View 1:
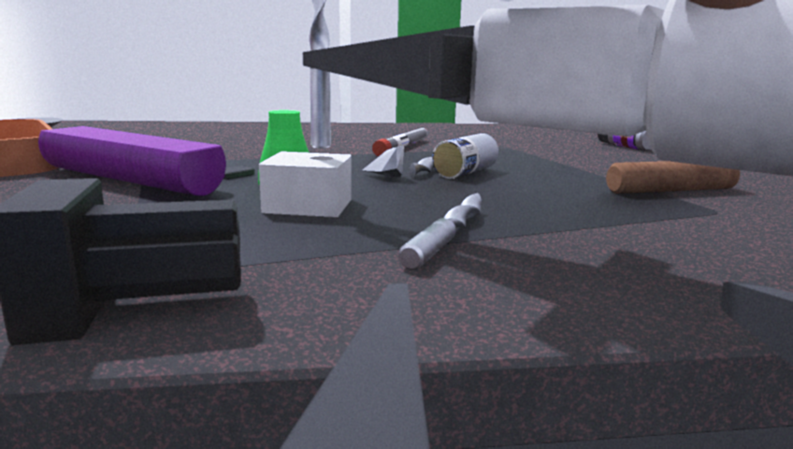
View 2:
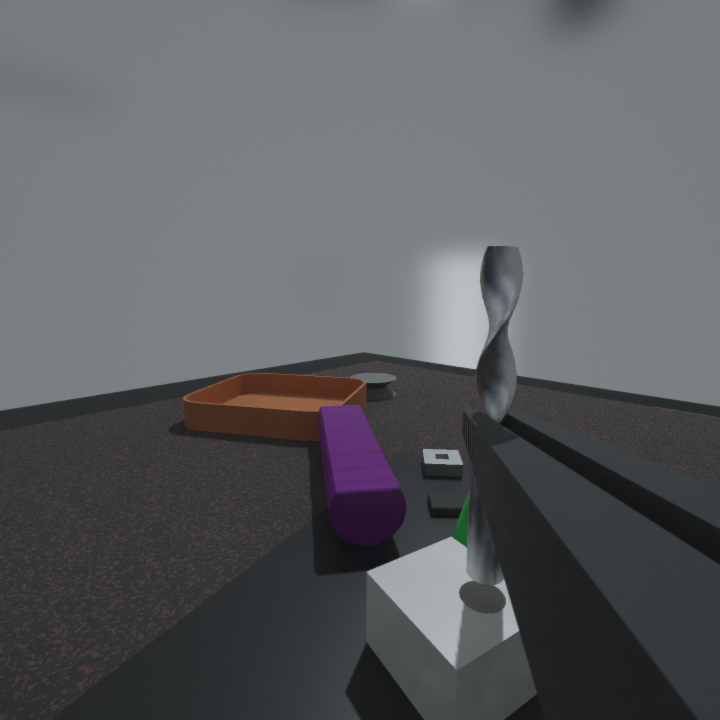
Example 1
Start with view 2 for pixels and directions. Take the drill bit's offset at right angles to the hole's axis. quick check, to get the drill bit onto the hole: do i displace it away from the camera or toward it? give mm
toward the camera, 1.2 mm
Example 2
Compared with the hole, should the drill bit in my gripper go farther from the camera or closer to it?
It should go closer to the camera.
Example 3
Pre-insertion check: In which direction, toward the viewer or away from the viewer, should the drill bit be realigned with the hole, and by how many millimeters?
Toward the viewer, 1.2 mm
